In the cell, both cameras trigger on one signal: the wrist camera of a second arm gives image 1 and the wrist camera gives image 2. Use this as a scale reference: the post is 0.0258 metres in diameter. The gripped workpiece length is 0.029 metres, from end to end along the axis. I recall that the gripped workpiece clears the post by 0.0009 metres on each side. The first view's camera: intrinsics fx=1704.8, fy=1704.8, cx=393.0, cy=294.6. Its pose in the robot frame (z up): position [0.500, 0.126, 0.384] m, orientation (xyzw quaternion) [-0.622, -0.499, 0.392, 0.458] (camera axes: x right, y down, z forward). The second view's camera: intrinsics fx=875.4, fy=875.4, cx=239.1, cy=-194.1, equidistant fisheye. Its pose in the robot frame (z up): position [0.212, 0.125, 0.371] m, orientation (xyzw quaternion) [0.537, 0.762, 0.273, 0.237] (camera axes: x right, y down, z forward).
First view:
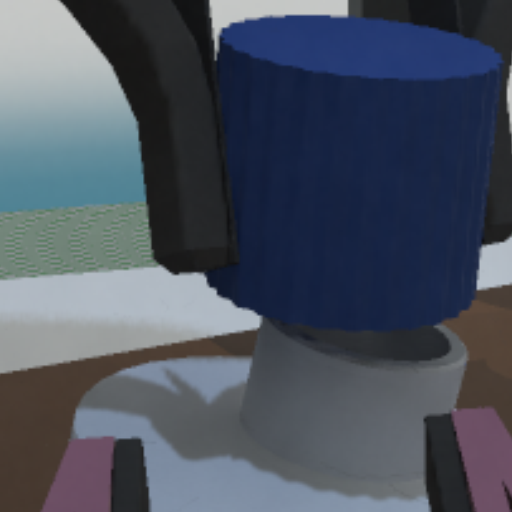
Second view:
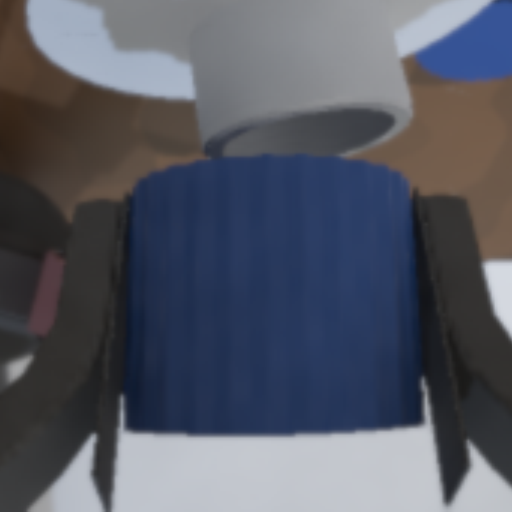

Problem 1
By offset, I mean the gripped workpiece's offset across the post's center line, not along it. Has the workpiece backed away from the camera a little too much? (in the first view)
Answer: No
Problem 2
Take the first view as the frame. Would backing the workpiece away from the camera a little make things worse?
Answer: No
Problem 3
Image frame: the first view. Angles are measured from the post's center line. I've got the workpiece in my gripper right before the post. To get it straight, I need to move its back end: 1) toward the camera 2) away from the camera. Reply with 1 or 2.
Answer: 2
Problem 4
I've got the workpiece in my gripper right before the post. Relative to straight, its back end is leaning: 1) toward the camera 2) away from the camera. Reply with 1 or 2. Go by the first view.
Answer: 1
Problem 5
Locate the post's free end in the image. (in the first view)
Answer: [367, 326]
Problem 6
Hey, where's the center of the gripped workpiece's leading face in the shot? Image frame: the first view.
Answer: [340, 281]
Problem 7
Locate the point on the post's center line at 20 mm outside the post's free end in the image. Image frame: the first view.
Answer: [406, 172]
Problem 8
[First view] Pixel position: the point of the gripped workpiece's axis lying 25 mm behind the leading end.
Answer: [358, 77]
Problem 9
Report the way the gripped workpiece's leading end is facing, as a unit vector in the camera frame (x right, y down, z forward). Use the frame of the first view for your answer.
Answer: [-0.10, 0.93, 0.34]
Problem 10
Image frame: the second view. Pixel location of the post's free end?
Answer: [309, 139]
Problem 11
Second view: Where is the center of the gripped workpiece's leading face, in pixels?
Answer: [270, 194]
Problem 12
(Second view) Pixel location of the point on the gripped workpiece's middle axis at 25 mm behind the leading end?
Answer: [274, 402]
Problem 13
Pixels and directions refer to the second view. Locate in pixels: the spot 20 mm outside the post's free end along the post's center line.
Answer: [341, 299]
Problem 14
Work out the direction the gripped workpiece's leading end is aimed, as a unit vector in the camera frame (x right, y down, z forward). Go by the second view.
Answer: [0.00, -0.76, 0.65]
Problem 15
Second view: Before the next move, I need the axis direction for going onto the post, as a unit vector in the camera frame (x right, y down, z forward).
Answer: [-0.15, -0.77, 0.62]
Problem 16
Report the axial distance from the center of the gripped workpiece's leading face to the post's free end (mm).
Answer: 6 mm
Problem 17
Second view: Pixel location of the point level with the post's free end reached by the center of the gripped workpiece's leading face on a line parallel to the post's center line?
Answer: [262, 148]
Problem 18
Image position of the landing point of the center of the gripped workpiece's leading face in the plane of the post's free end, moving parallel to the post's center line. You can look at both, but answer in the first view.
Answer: [329, 326]
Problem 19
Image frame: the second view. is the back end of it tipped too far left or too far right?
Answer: left
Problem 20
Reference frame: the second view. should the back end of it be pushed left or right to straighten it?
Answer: right
